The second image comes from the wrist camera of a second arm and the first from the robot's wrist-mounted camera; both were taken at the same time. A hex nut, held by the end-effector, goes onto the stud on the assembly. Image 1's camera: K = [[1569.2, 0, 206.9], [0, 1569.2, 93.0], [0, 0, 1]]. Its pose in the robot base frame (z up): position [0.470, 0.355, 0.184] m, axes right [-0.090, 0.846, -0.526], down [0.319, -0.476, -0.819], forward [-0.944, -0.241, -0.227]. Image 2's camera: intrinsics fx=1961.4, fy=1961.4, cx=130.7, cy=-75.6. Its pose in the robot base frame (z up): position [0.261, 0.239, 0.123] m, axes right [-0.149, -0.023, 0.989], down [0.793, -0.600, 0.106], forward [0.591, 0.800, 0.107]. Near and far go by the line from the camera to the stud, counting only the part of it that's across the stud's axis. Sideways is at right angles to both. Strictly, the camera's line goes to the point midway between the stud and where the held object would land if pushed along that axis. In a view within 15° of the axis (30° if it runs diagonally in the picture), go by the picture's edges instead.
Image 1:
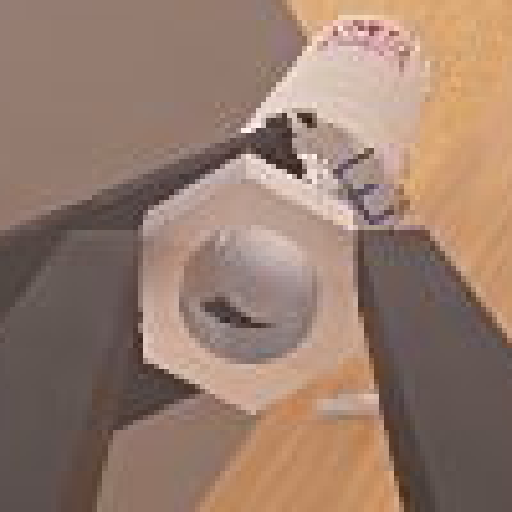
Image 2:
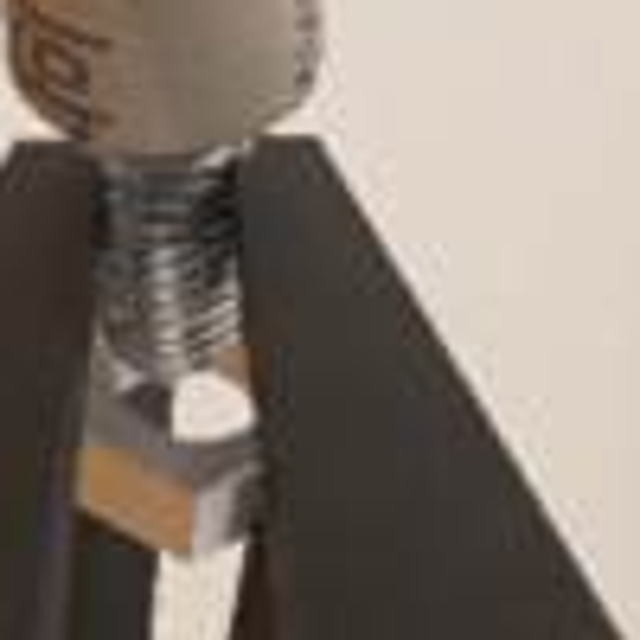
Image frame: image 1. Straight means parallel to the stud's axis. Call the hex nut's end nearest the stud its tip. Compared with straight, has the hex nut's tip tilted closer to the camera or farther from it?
Farther from the camera.
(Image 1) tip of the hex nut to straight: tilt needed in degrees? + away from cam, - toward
-4°
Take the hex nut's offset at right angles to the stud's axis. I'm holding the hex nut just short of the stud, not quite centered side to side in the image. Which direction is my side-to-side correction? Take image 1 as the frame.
Rightward.
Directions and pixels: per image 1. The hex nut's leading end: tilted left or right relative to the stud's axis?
left
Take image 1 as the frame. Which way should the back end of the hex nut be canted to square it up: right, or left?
It should be canted left.
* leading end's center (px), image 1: [250, 264]
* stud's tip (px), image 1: [271, 267]
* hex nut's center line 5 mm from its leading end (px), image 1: [249, 282]
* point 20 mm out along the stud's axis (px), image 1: [231, 348]
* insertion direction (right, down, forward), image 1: [0.18, -0.17, 0.97]
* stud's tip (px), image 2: [168, 322]
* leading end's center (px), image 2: [195, 365]
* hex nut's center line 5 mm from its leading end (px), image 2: [190, 408]
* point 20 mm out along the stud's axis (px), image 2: [172, 520]
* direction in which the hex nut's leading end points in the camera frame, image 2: [0.05, -0.72, -0.69]
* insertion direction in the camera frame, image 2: [-0.02, -0.80, -0.60]
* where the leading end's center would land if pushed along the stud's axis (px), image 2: [195, 326]
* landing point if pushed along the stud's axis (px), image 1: [257, 252]
